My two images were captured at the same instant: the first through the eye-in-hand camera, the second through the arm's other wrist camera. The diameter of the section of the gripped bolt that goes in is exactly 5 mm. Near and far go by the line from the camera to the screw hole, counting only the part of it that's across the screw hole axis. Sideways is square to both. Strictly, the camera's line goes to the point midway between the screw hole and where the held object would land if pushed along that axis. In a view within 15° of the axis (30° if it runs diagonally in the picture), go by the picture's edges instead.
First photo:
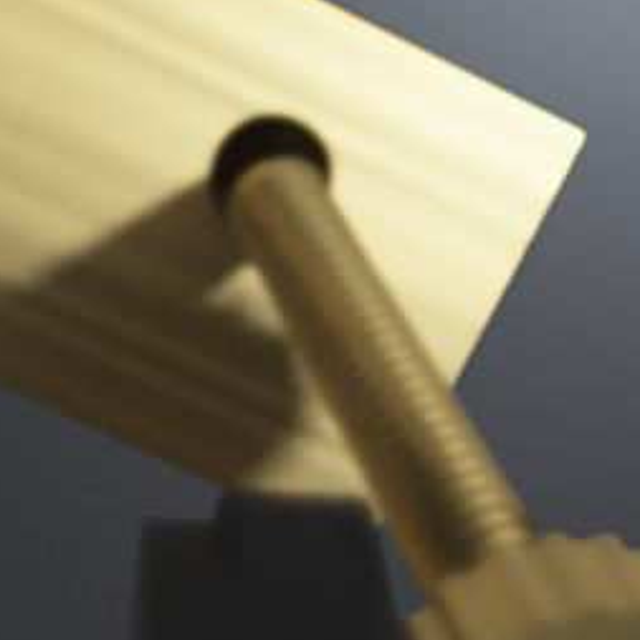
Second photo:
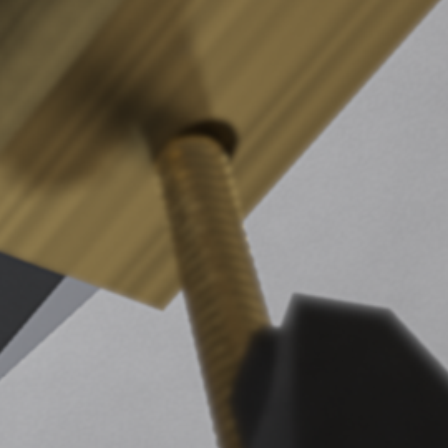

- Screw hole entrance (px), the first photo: [271, 175]
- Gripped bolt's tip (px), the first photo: [277, 202]
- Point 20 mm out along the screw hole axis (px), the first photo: [392, 278]
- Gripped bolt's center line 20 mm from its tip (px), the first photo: [415, 447]
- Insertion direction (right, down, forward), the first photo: [-0.10, -0.14, 0.98]
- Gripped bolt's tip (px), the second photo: [189, 163]
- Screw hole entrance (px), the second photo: [198, 153]
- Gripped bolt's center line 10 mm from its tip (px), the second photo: [214, 261]
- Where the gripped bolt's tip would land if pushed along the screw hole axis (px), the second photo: [184, 155]
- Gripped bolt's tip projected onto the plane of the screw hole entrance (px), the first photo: [273, 198]

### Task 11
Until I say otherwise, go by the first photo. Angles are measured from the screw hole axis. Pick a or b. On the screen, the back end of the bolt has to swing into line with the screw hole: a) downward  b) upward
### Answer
b

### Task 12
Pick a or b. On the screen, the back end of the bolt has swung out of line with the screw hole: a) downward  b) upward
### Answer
a

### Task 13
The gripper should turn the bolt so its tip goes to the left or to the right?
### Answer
So the tip goes to the right.

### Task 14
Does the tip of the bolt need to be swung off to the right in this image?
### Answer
Yes.

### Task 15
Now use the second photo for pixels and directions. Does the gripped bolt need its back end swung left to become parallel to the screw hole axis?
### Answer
No

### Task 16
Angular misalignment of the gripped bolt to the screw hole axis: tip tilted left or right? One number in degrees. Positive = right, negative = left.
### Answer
14.4
